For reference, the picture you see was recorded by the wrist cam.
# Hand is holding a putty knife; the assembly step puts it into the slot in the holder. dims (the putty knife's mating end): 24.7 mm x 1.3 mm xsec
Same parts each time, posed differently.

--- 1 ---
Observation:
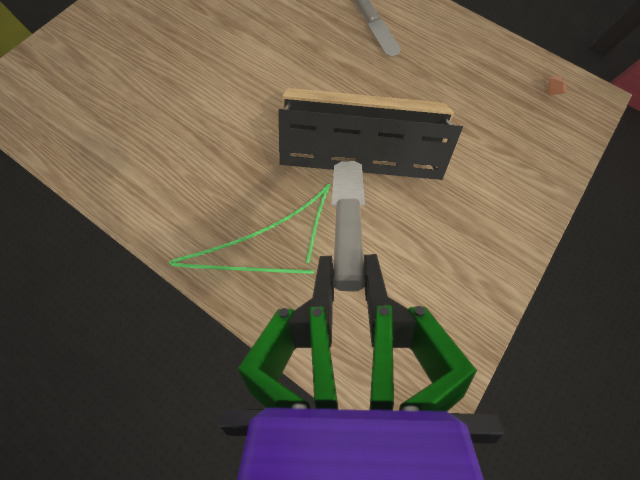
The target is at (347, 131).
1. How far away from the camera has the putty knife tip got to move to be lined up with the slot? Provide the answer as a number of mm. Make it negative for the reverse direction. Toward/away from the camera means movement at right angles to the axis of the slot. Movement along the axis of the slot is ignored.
-5.7
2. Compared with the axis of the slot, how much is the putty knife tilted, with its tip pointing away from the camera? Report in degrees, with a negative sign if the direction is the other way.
-3
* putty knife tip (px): (347, 161)
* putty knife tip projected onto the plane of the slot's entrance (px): (346, 137)

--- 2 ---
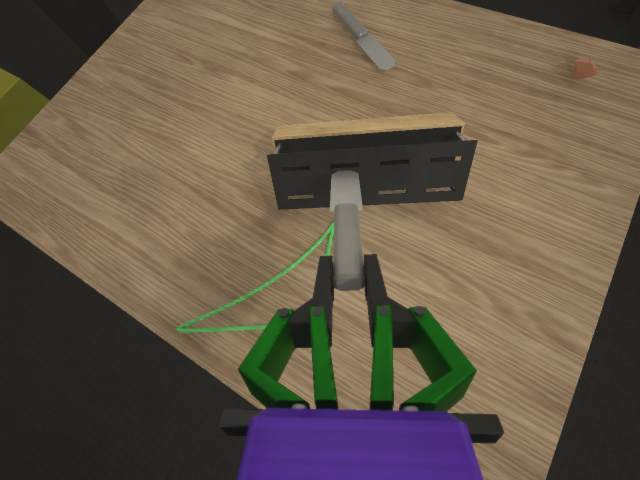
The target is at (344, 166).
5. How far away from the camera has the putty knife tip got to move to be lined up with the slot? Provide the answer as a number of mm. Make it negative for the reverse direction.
0.0
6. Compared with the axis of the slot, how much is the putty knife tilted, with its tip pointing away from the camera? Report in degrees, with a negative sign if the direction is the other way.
0
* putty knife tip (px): (344, 171)
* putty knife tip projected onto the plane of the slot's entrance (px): (344, 166)

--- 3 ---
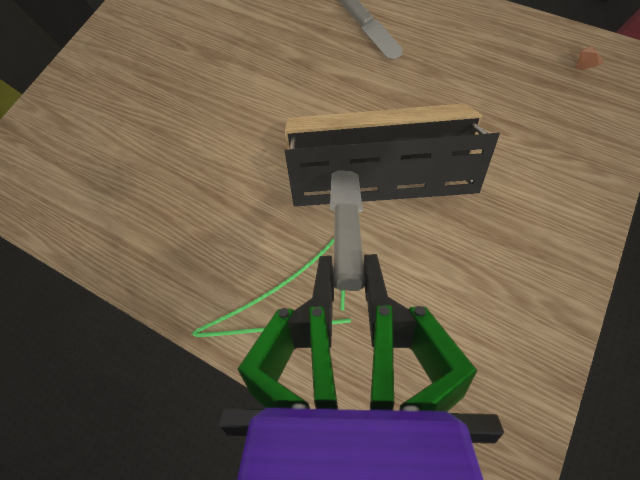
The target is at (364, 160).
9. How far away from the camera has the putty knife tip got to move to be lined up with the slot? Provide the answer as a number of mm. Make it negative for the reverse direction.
-0.9
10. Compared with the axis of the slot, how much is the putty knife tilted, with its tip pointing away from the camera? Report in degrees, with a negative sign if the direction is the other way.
3
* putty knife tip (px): (344, 171)
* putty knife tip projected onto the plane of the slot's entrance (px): (344, 167)

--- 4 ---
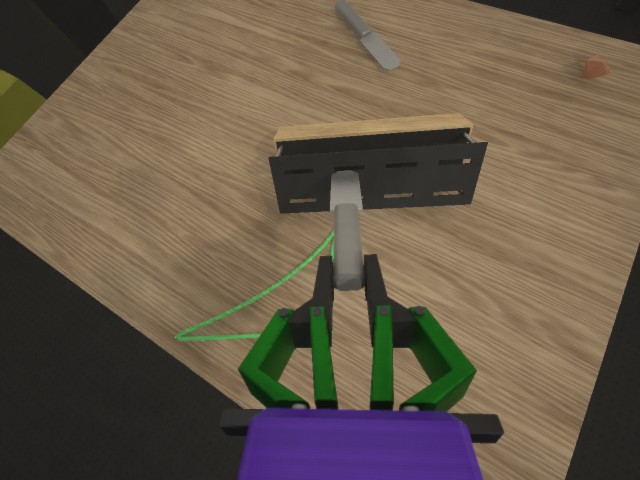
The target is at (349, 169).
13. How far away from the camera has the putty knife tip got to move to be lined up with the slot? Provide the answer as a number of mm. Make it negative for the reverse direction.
-1.6
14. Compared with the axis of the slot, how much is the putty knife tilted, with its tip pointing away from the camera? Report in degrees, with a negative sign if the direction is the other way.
0
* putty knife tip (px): (344, 171)
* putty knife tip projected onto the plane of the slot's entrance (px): (344, 170)

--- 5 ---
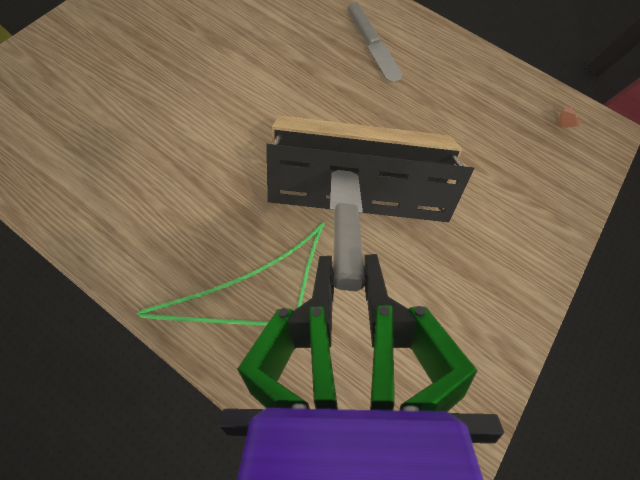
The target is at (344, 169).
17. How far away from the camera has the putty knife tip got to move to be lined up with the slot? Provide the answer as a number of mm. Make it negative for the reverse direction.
0.8
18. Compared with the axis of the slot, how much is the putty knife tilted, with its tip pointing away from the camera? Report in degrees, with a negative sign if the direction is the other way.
0
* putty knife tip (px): (344, 171)
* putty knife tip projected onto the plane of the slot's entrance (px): (344, 169)

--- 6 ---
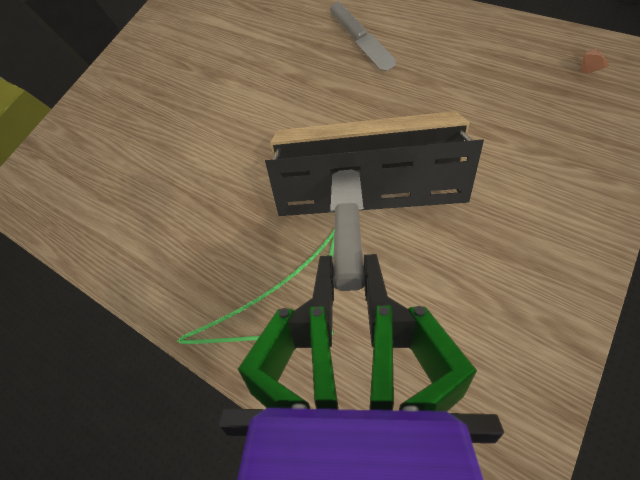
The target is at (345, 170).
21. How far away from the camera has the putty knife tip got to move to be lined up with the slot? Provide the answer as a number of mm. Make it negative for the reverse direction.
-0.1
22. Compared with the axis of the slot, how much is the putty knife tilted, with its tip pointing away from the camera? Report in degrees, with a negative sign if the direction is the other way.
0
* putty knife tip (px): (345, 170)
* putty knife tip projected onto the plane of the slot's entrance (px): (345, 170)

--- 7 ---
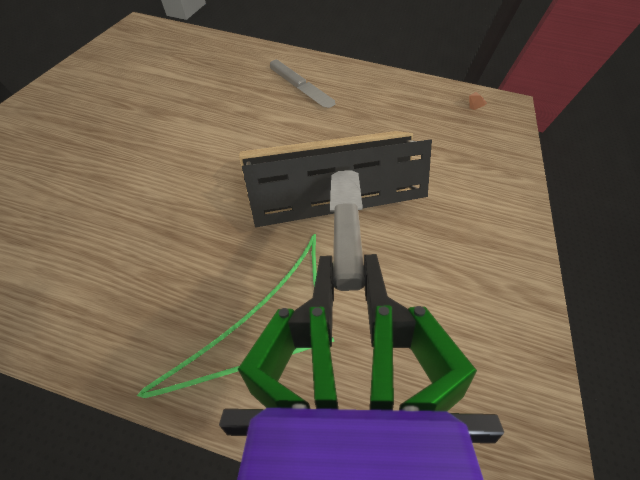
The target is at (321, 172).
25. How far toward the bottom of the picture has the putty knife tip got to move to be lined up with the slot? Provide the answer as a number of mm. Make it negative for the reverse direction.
3.5
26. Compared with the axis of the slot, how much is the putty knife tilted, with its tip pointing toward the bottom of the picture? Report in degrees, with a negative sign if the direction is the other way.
-13
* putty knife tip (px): (344, 171)
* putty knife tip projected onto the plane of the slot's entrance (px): (339, 167)

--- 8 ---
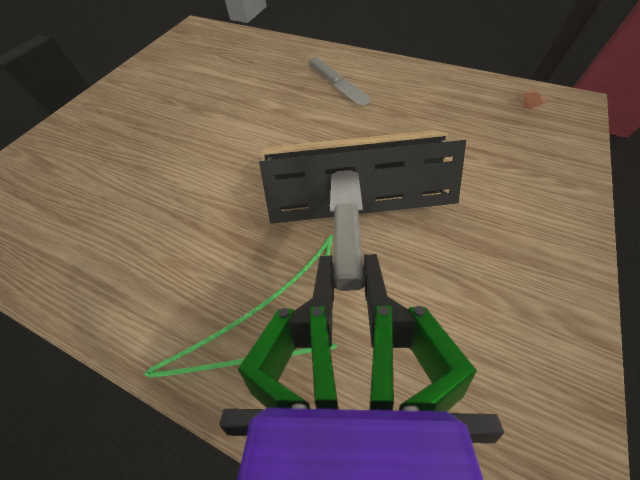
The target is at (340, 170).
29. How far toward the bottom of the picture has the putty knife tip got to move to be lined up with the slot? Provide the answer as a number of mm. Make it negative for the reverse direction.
0.3
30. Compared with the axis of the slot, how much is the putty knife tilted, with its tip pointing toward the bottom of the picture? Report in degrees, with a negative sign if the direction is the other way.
-13
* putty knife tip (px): (344, 171)
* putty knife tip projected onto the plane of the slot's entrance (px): (344, 170)
